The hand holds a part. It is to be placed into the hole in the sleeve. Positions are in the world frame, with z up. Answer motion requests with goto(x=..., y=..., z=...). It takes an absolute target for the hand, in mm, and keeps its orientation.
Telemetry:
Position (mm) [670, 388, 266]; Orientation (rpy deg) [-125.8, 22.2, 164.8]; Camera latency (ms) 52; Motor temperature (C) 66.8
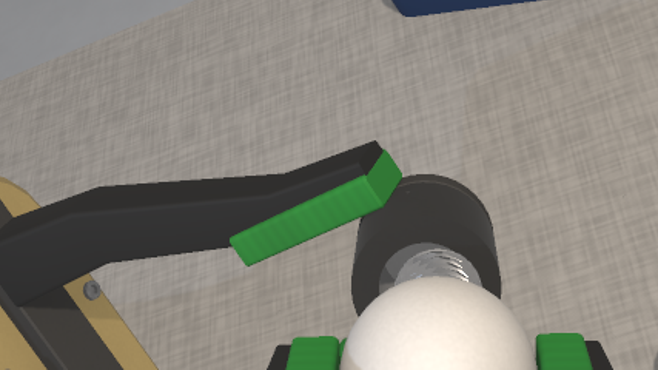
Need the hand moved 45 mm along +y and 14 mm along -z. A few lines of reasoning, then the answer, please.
Now at [670, 388, 266]
Move by [0, 45, -14]
x: 670 + 0 = 670
y: 388 + 45 = 433
z: 266 - 14 = 252
So: goto(x=670, y=433, z=252)
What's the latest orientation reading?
[-125.8, 22.2, 164.8]
